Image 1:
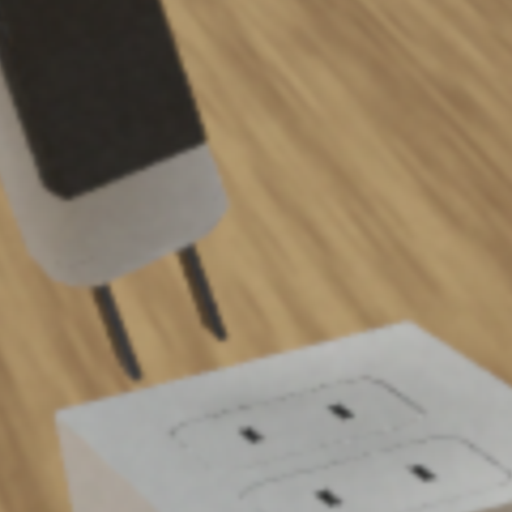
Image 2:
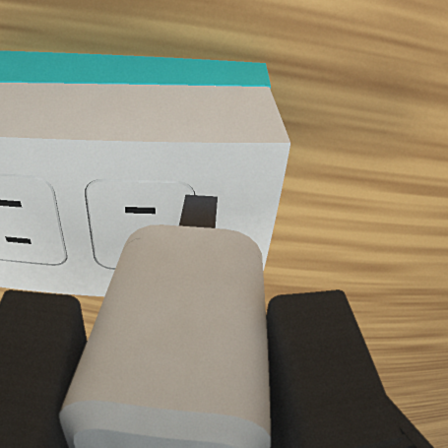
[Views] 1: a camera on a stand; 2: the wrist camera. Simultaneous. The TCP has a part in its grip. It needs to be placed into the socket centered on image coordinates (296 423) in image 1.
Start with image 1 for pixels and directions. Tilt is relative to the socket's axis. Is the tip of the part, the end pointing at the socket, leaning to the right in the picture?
Yes
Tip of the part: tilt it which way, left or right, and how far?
9° to the left
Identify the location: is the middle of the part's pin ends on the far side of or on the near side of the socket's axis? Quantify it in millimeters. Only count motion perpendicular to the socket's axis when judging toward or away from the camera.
Far side, 9 mm
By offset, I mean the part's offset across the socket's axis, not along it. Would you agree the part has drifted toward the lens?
No
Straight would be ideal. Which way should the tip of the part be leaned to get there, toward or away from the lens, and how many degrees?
Toward the lens, 10°
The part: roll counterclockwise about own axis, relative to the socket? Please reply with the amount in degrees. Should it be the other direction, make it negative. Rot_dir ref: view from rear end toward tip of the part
+1
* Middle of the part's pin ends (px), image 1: (174, 354)
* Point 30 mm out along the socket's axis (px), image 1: (259, 207)
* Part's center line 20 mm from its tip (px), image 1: (127, 226)
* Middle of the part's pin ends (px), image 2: (200, 224)
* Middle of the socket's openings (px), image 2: (140, 229)
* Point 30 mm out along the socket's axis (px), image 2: (132, 339)
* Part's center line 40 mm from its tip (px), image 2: (176, 384)
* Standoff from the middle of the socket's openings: 9 mm
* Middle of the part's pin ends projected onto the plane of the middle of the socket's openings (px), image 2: (198, 194)
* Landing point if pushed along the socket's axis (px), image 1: (186, 420)
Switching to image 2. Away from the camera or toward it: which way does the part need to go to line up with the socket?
away
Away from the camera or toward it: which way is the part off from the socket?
toward
